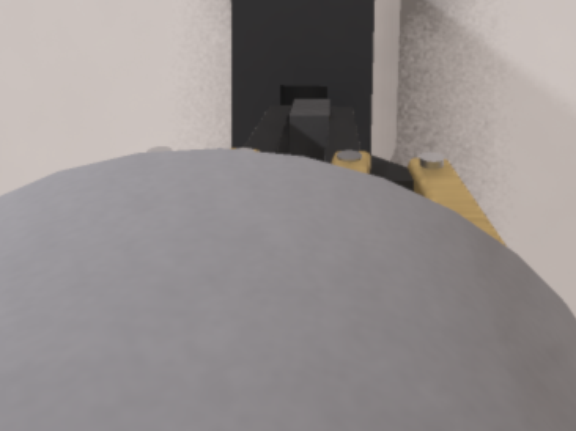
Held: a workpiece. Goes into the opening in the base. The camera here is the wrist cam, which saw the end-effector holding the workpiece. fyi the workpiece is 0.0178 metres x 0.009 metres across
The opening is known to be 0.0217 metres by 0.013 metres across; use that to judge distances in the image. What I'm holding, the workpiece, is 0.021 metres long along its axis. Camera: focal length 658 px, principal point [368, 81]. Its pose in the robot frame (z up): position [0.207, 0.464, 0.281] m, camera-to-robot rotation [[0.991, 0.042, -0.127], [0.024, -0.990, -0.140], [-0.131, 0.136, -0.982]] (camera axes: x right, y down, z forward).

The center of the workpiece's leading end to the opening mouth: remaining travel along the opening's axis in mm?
Hard to tell from nearly end-on: about 0 to 20 mm. A side view would settle it.
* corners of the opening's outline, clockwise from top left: [280, 85], [327, 86], [326, 163], [279, 162]
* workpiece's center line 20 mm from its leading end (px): [309, 152]
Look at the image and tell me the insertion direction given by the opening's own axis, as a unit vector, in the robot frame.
[-0.15, 0.00, -0.99]
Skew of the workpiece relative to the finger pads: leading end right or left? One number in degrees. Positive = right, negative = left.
-2
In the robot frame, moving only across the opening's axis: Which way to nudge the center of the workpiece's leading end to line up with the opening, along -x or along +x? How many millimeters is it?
-x, 3.2 mm
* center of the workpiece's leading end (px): [311, 132]
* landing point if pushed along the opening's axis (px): [314, 123]
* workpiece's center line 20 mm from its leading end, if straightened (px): [305, 151]
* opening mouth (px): [303, 124]
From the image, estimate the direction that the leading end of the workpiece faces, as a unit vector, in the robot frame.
[-0.18, 0.00, -0.98]
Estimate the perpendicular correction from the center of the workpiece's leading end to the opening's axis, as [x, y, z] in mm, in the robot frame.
[-3.2, -0.4, 0.5]
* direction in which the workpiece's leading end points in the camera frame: [-0.05, -0.14, 0.99]
